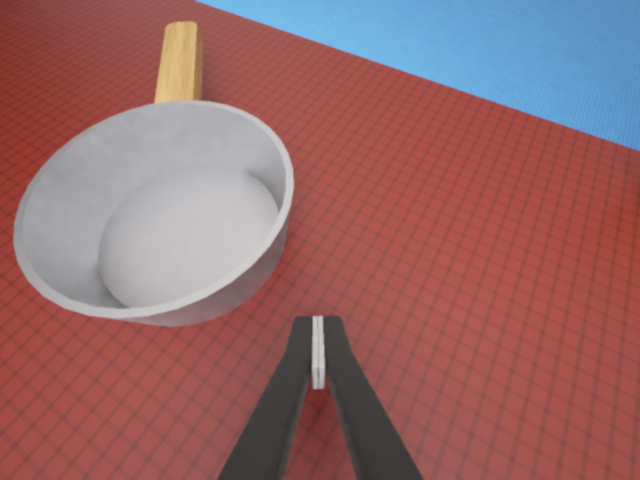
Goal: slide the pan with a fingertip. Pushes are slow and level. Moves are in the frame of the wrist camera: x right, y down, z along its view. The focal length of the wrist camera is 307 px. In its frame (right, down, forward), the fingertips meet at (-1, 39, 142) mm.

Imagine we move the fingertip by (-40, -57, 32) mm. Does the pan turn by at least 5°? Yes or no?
Yes
